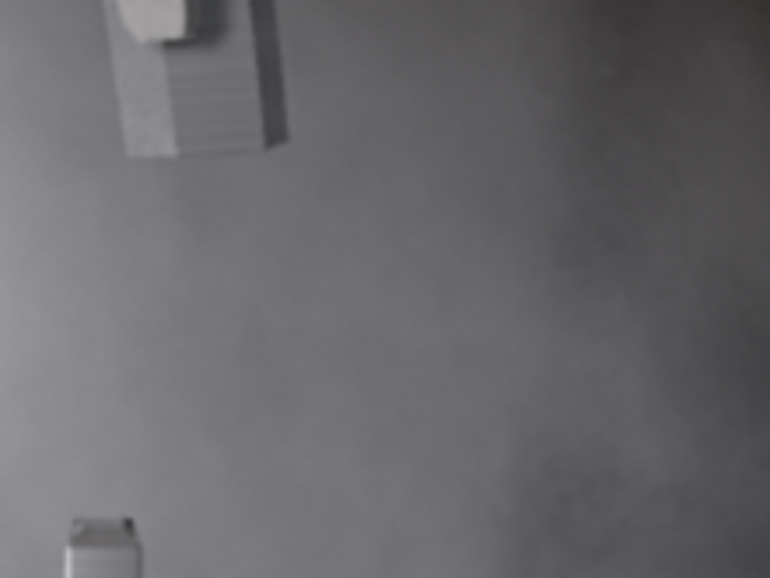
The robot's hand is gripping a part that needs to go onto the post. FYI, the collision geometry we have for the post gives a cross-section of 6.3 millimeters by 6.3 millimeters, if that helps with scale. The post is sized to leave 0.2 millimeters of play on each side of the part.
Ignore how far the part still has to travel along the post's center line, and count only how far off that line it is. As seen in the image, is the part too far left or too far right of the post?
Too far right
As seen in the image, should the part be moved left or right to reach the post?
Left
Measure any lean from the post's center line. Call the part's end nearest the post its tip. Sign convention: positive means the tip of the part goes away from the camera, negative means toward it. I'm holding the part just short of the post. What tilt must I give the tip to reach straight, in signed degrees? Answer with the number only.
-18
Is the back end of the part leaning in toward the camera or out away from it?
toward
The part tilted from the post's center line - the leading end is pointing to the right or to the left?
Right
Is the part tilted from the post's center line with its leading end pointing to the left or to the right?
Right
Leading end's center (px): (209, 150)
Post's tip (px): (103, 522)
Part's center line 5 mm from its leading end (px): (202, 93)
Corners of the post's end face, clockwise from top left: (73, 517), (132, 516), (134, 528), (71, 529)
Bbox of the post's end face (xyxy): [71, 516, 134, 529]
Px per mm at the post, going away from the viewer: 2.4
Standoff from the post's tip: 31.8 mm
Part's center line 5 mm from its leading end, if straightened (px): (208, 95)
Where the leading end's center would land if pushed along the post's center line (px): (205, 523)
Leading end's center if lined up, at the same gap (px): (99, 149)
